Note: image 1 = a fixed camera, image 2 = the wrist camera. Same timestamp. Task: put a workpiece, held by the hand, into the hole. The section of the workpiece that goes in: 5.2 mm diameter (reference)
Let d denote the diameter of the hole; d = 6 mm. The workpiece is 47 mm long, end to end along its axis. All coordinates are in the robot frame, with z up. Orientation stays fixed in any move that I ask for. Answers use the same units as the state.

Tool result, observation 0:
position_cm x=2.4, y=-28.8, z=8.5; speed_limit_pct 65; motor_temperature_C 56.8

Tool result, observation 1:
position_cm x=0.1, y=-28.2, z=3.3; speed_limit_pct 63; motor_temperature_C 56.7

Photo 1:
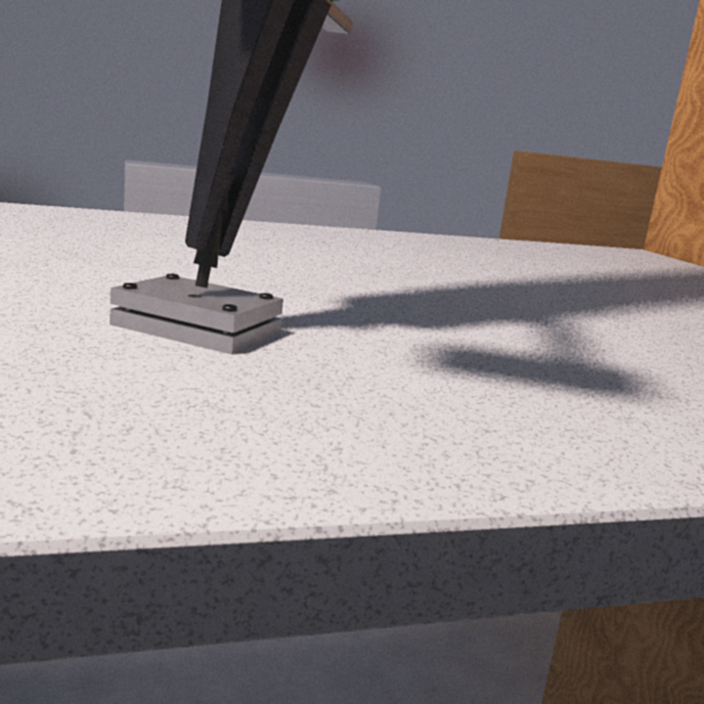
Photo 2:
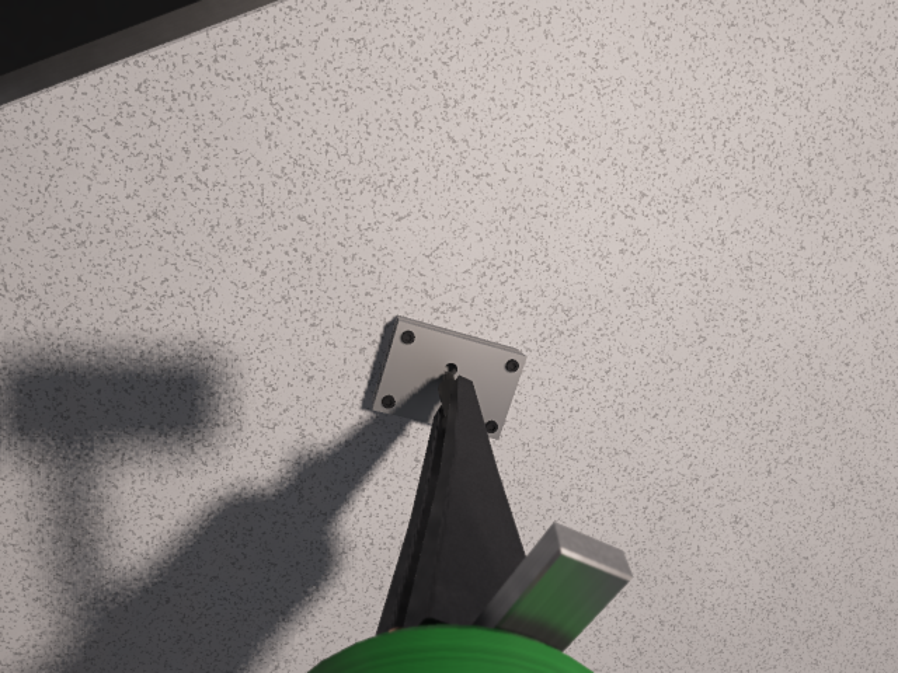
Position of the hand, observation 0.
x=2.4, y=-28.8, z=8.5
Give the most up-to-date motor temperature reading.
56.7 C
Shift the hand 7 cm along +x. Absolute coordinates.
x=7.1, y=-28.2, z=3.3
